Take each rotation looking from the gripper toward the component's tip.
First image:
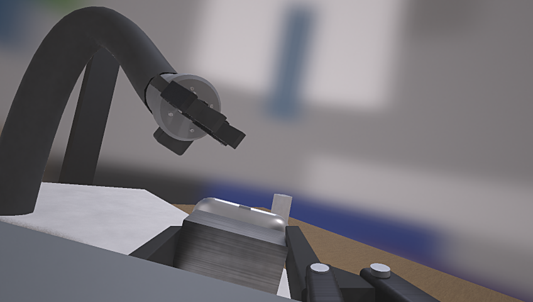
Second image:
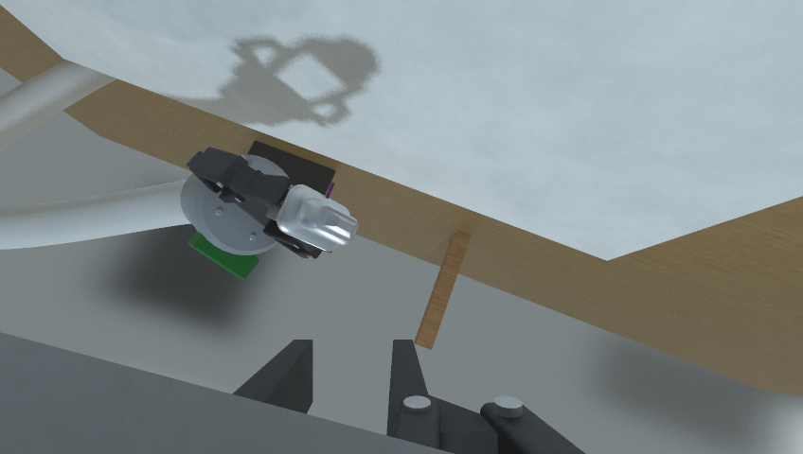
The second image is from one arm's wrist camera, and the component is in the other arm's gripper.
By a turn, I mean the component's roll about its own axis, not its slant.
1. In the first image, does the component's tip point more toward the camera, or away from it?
Away
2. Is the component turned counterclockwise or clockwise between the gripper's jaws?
Clockwise
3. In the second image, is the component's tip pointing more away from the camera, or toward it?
Toward
